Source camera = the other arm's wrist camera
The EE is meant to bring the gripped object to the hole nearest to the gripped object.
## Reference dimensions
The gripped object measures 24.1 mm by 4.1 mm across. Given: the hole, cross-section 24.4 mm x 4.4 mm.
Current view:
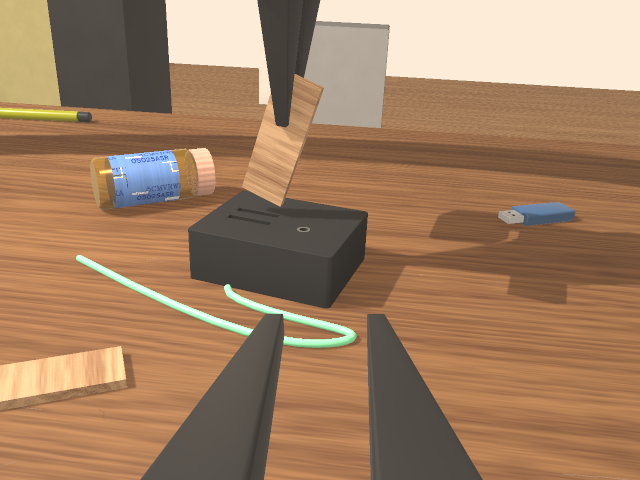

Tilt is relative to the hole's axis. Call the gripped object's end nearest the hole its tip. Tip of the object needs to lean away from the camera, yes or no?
No
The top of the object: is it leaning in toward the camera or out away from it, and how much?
In toward the camera, 9 degrees
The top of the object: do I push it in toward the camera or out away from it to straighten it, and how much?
Out away from the camera, 9 degrees
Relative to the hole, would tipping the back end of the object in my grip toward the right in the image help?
No
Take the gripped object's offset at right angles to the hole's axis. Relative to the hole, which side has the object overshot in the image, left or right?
Right
